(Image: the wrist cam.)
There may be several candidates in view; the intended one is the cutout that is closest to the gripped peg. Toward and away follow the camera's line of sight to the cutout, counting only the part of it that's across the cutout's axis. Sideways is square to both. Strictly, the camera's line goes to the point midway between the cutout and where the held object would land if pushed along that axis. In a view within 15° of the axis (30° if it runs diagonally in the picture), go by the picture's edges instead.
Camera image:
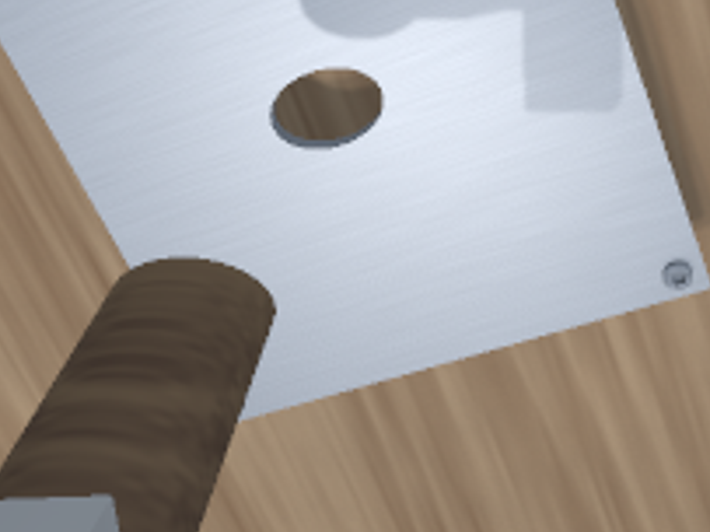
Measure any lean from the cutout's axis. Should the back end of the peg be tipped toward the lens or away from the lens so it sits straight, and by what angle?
Toward the lens, 3°
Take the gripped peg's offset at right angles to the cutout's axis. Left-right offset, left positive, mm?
5.8 mm
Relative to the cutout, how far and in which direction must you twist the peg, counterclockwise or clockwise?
Twist it 19° counterclockwise.
